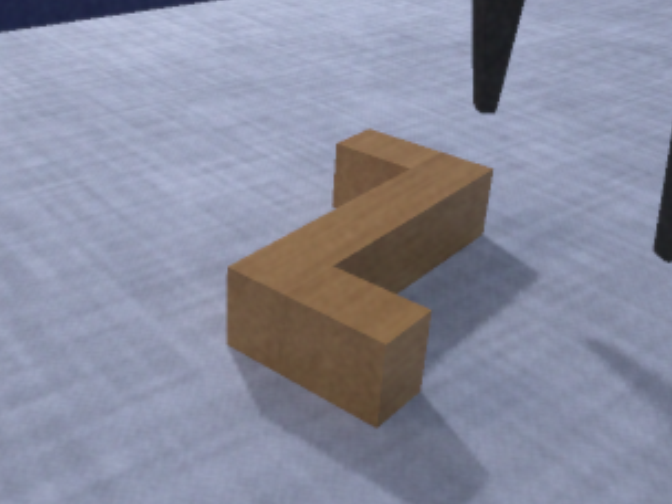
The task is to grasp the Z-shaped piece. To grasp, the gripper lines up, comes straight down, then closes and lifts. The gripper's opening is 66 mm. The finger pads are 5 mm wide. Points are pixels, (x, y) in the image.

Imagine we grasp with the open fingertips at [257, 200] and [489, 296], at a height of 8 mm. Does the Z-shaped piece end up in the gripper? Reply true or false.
true
